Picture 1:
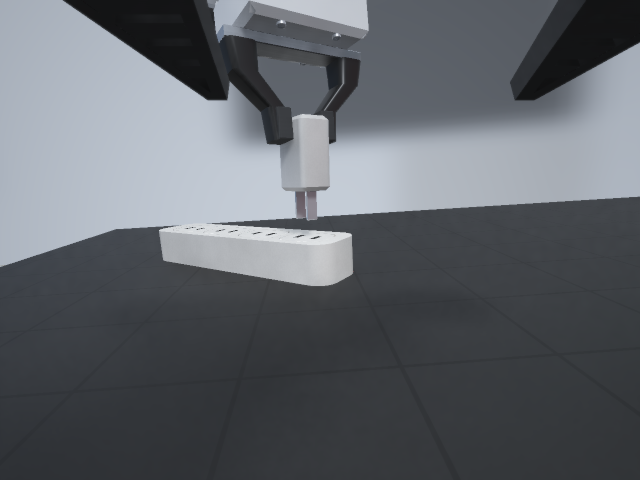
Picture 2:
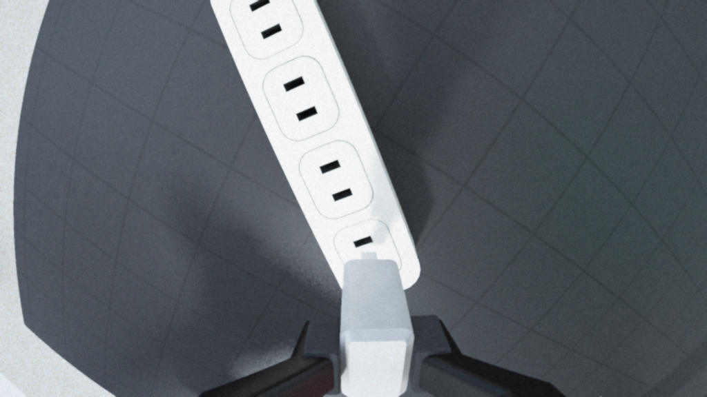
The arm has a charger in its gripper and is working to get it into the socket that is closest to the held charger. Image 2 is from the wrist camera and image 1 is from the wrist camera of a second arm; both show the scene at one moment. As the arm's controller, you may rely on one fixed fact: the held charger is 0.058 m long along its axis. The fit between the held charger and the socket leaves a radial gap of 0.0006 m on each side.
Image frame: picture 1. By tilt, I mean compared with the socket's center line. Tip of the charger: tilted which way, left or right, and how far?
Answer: 1.5° to the left

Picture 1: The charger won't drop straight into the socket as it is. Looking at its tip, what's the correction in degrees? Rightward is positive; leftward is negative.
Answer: +1.5°

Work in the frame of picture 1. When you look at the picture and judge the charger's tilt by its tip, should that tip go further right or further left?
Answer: The tip should go further right.

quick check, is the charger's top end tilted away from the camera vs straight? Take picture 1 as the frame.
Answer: yes

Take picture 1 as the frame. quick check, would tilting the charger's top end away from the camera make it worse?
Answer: yes

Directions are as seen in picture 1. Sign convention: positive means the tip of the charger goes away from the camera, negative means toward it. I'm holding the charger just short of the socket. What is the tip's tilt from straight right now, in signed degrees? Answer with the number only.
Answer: -1.9
